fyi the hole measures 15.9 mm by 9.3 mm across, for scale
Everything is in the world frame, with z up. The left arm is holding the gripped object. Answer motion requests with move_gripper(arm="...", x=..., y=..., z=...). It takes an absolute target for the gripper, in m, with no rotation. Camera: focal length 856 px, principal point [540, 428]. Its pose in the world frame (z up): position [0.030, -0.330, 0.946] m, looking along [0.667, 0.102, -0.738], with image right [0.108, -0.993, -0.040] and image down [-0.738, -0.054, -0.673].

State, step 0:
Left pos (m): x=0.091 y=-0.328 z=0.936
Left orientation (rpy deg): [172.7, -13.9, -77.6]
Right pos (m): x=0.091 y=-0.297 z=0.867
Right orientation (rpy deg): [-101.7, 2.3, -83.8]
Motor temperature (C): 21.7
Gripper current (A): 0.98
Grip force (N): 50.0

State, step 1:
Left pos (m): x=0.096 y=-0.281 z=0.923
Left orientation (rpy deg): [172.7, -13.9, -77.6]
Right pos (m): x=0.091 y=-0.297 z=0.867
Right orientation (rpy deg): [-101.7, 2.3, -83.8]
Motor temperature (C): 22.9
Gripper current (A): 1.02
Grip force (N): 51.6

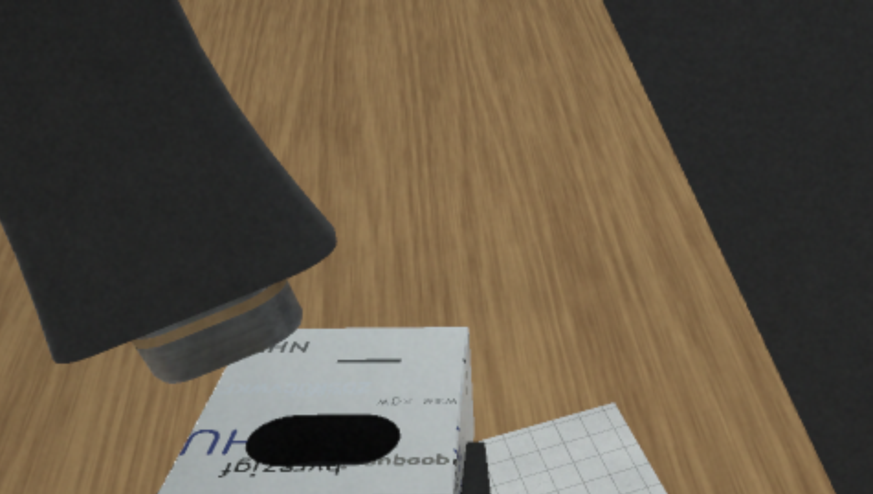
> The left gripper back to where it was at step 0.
move_gripper(arm="left", x=0.091, y=-0.328, z=0.936)
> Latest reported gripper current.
1.02 A
